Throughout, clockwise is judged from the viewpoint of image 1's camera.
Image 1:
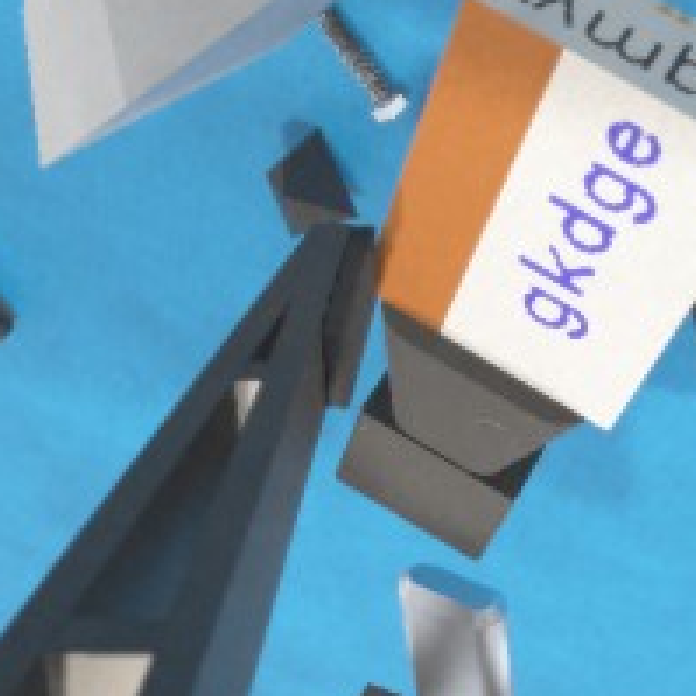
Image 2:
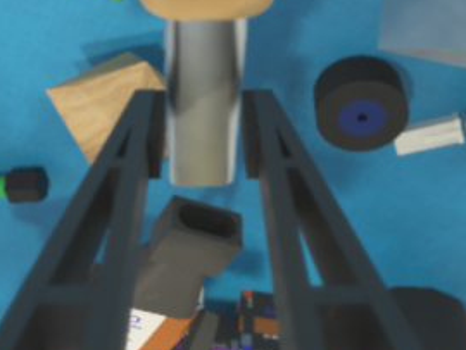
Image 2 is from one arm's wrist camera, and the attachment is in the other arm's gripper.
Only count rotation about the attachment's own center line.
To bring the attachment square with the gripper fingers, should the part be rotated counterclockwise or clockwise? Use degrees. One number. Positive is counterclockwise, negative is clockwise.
23.4
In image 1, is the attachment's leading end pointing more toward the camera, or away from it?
away
